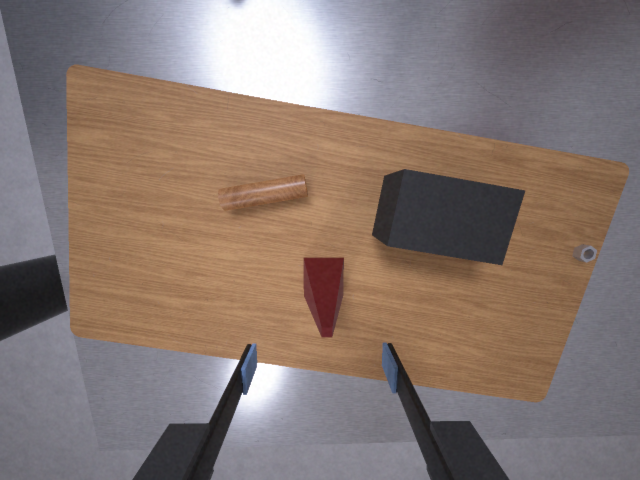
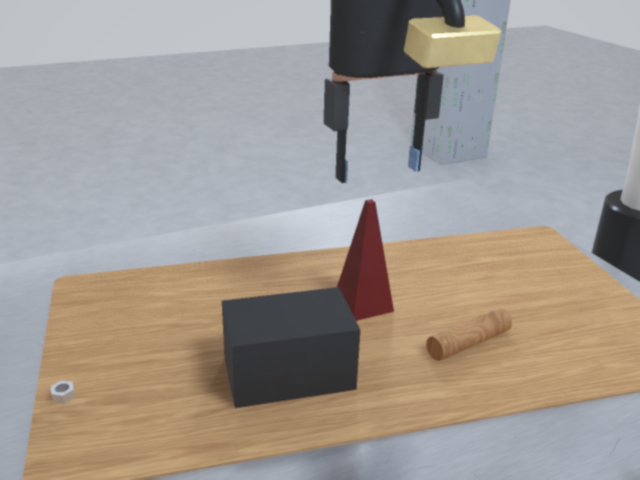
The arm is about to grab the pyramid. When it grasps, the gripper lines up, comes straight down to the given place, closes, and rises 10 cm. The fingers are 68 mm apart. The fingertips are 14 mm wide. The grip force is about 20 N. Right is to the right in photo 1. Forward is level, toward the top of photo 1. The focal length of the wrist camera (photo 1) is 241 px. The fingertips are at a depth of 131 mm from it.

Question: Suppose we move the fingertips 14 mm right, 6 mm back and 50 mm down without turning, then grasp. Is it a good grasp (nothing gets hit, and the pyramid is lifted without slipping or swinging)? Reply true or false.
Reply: true

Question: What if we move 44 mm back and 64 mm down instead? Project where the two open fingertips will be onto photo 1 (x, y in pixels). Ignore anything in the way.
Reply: (278, 352) and (360, 352)

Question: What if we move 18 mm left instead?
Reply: (224, 354) and (349, 353)

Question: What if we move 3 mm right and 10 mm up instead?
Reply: (257, 367) and (392, 366)

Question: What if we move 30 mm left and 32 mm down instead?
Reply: (225, 324) and (326, 323)
